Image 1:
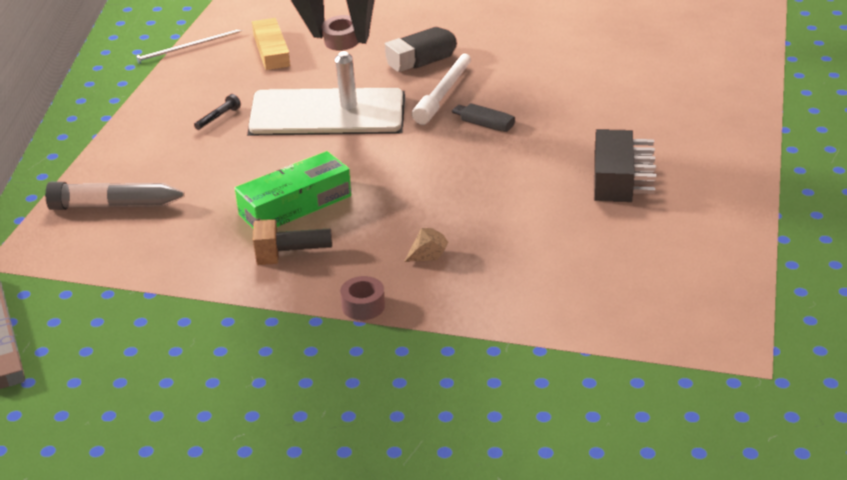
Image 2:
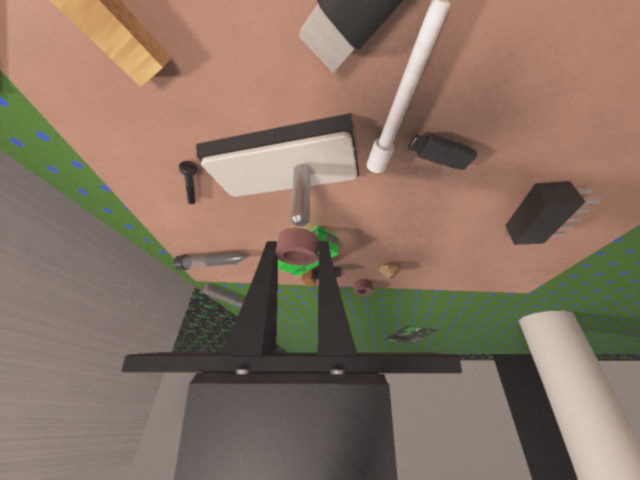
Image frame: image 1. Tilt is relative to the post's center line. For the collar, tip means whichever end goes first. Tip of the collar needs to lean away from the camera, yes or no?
Yes

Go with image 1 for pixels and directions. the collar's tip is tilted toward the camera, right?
yes
